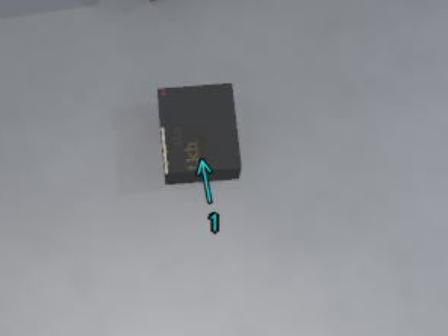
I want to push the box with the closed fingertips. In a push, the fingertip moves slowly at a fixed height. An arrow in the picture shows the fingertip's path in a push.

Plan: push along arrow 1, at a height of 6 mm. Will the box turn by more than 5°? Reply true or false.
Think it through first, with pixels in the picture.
The push goes from (209, 202) to (202, 160).
In the picture, it goes mostly up.
The center of mass is at (198, 134).
The push's line passes through the center of mass.
Pushing up, through the center of mass, slides it with almost no turn.
Answer: false
